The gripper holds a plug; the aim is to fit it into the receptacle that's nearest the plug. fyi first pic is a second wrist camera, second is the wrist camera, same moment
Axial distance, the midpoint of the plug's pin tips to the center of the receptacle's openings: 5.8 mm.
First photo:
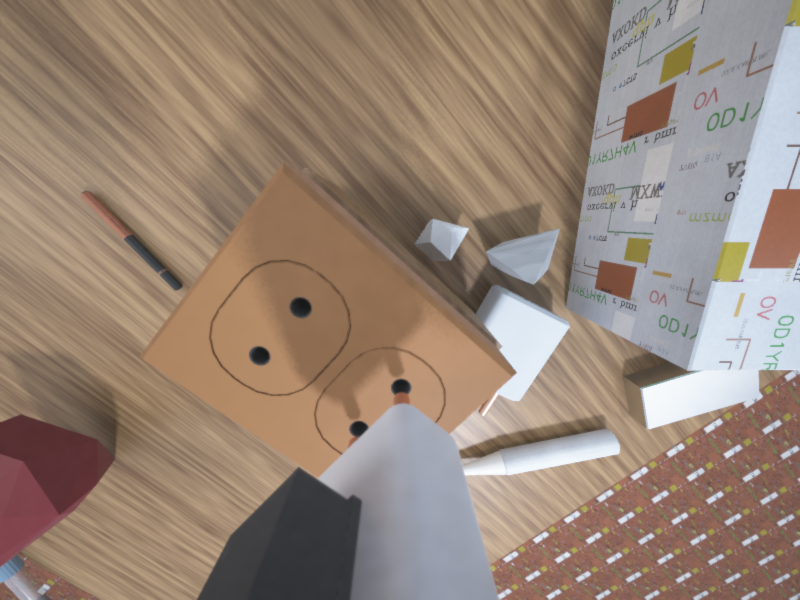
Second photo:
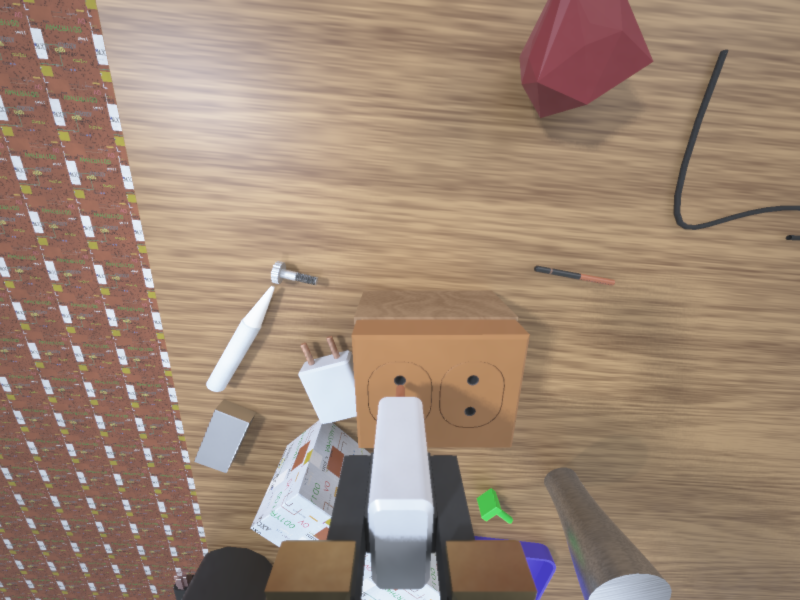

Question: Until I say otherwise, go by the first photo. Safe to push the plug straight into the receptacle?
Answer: Yes. It's lined up and straight, so slide it straight in.
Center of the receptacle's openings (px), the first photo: [379, 408]
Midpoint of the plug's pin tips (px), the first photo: [378, 420]
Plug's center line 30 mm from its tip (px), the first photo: [369, 531]
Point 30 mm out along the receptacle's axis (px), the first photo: [371, 502]
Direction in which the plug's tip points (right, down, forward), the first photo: [-0.01, -0.26, 0.96]
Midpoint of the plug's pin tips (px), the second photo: [400, 404]
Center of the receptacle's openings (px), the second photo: [399, 396]
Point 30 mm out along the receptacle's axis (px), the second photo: [400, 443]
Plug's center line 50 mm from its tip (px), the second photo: [400, 505]
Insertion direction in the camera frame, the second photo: [-0.01, -0.33, 0.94]
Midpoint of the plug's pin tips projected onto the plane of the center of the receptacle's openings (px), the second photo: [400, 396]
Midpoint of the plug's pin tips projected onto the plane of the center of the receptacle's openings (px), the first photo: [379, 407]
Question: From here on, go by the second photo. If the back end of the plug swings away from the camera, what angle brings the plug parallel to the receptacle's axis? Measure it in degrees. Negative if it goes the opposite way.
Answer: 0
